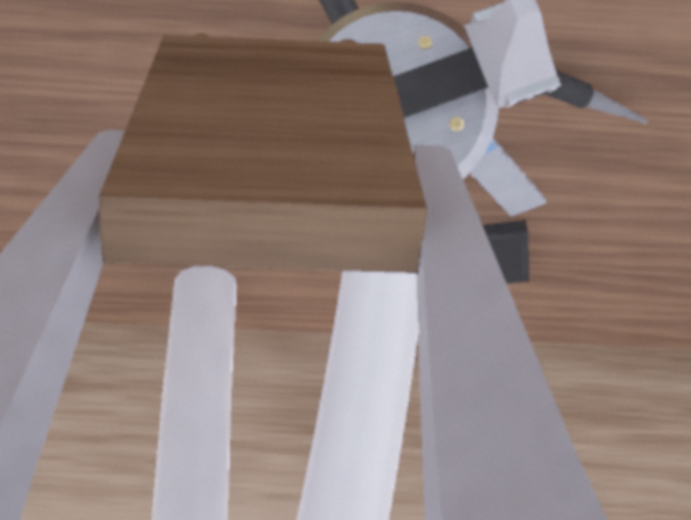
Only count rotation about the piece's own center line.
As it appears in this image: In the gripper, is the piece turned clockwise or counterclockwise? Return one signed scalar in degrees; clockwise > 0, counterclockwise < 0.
2
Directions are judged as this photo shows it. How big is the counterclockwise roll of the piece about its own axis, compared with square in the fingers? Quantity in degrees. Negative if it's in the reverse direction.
-2
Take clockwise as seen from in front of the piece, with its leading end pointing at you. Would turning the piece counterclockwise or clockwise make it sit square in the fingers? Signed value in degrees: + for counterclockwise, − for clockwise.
-2
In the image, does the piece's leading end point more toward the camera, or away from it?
away
